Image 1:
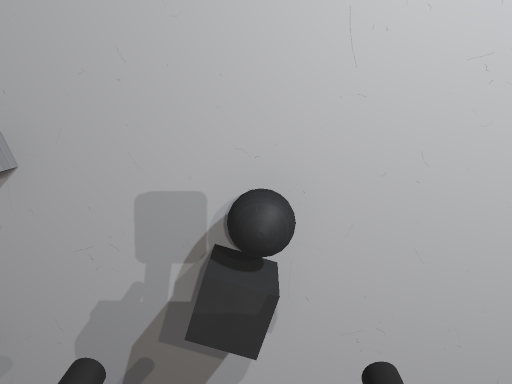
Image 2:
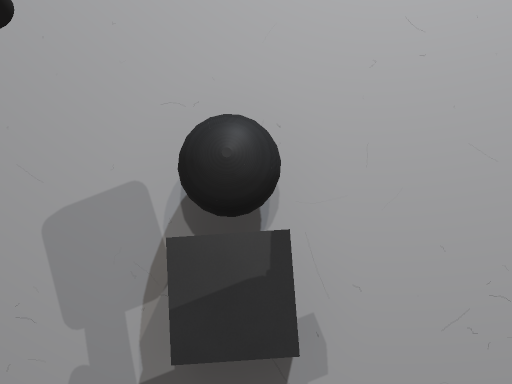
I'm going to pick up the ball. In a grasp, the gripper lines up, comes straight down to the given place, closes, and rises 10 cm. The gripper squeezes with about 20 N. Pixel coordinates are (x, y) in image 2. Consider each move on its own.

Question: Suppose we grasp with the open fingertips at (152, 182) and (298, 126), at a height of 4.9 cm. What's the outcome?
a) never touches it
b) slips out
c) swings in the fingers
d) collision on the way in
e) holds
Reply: b

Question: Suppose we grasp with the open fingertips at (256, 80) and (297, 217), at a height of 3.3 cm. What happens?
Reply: It slips out as the fingers close.

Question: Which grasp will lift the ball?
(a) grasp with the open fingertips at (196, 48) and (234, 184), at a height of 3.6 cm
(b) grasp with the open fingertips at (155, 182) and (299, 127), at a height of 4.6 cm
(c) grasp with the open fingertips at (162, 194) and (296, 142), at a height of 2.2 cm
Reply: (c)

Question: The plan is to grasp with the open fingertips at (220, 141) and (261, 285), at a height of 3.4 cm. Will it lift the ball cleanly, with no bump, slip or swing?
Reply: No

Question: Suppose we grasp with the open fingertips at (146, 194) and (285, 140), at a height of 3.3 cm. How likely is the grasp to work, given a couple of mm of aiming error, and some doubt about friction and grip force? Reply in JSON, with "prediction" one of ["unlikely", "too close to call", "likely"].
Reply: {"prediction": "likely"}
